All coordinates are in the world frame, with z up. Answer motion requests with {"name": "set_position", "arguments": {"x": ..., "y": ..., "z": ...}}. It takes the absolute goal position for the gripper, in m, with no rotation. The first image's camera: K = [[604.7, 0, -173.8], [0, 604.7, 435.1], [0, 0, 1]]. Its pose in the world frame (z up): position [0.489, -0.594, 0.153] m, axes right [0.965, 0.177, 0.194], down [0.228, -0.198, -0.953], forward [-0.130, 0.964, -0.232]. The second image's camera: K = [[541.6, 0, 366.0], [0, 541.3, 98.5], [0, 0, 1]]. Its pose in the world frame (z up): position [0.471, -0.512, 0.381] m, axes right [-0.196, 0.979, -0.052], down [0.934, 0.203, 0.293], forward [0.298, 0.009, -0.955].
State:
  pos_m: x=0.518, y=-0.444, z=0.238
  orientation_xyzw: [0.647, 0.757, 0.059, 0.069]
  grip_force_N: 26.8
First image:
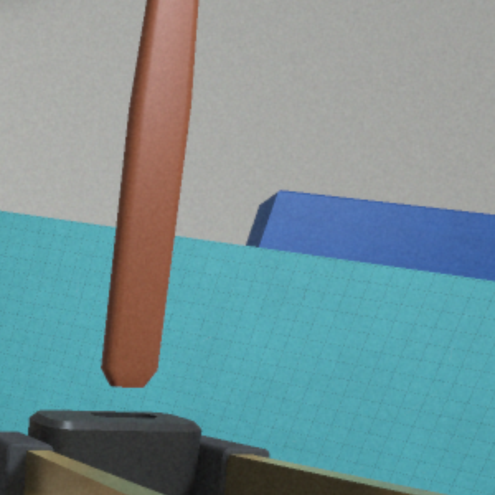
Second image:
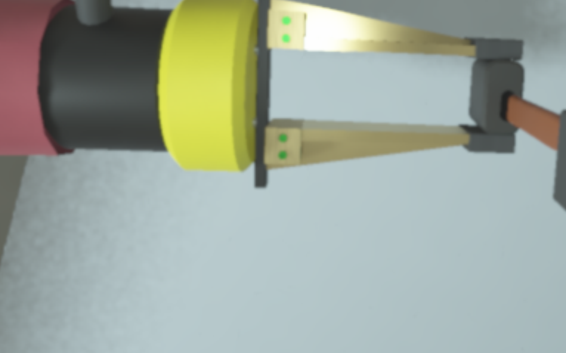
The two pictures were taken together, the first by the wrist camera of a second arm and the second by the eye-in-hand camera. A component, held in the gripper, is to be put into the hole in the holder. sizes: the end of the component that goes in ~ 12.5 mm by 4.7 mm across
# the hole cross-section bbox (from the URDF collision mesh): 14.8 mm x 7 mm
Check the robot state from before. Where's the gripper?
x=0.518, y=-0.444, z=0.238
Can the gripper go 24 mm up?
{"name": "set_position", "arguments": {"x": 0.518, "y": -0.444, "z": 0.262}}
